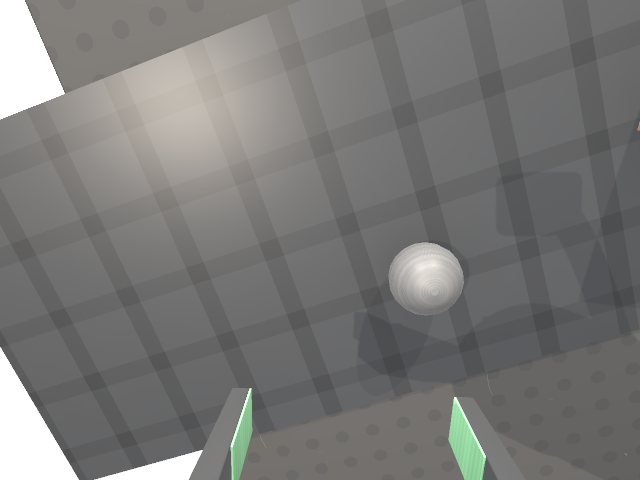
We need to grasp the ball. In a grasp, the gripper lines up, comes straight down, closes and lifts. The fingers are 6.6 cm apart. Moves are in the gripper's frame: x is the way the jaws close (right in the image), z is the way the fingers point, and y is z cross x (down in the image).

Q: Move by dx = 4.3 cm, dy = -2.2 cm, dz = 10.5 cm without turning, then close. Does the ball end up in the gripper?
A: Yes.
